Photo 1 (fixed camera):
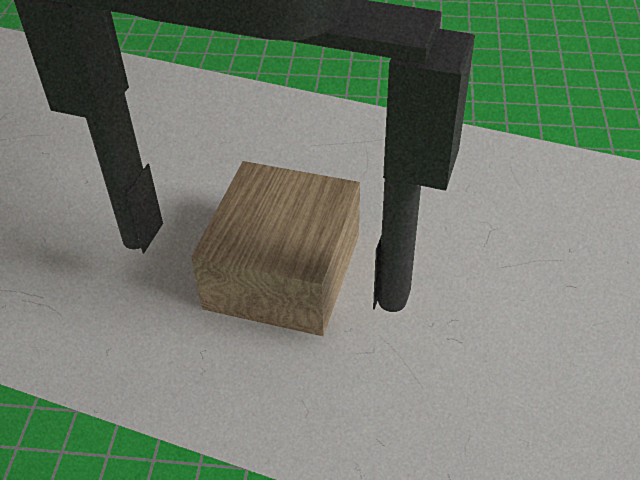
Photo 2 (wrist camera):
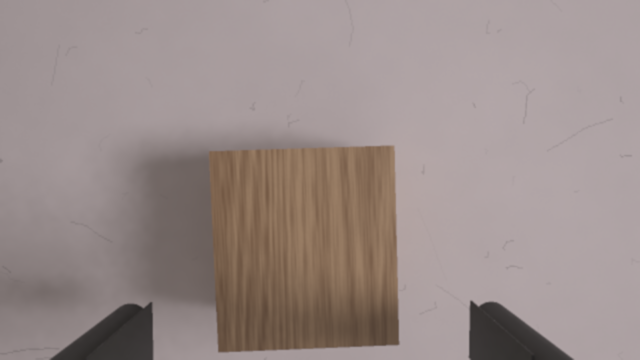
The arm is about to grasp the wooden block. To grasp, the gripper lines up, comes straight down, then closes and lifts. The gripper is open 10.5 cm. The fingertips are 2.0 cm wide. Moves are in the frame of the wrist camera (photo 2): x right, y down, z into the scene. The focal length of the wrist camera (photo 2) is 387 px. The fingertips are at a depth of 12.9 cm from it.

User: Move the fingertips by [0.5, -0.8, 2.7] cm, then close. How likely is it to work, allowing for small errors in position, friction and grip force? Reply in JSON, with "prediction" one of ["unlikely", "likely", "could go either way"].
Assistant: {"prediction": "likely"}
